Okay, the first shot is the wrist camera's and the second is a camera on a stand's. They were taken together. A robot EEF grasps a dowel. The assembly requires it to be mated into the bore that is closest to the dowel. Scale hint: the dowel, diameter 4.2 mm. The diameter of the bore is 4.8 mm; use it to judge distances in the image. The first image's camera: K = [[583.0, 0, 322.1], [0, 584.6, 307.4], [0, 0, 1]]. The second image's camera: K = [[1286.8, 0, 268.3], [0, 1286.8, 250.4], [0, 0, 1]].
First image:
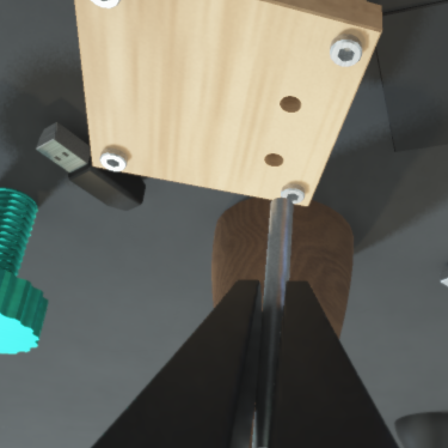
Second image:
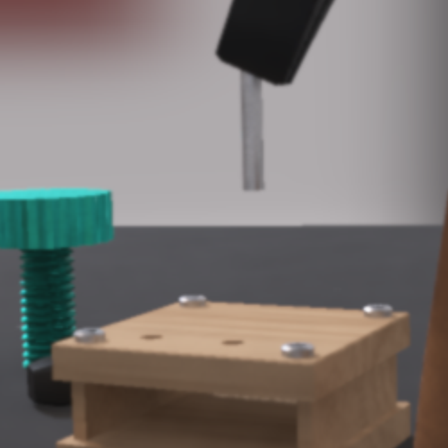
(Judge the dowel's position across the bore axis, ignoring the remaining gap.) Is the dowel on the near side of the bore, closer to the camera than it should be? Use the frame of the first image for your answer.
Yes
